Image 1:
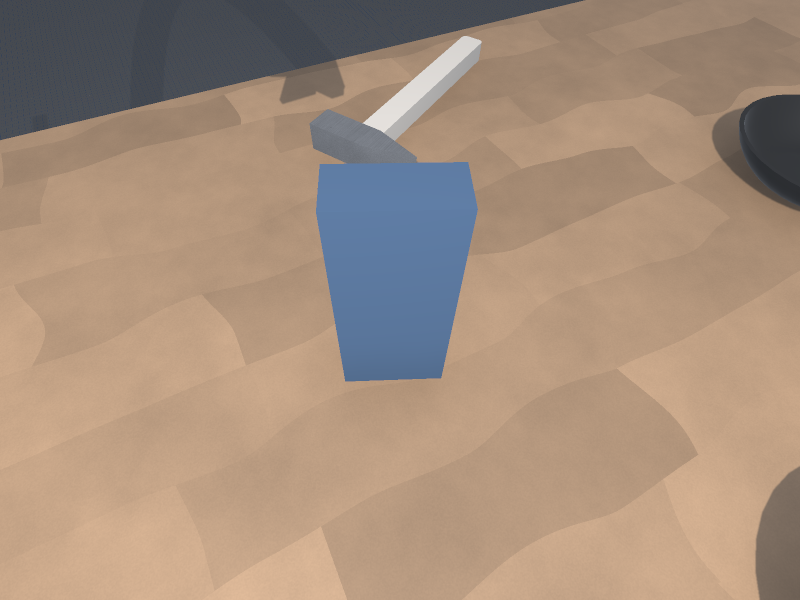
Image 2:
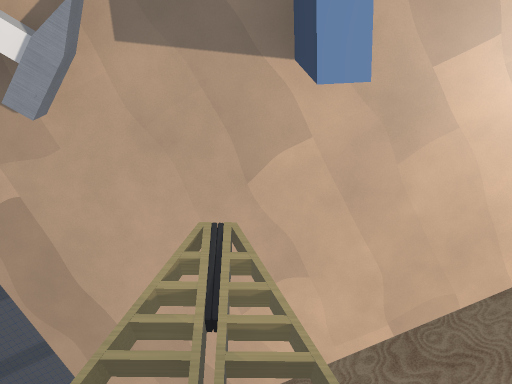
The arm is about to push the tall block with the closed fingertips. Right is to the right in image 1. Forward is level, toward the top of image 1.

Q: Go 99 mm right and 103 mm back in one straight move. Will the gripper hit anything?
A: No
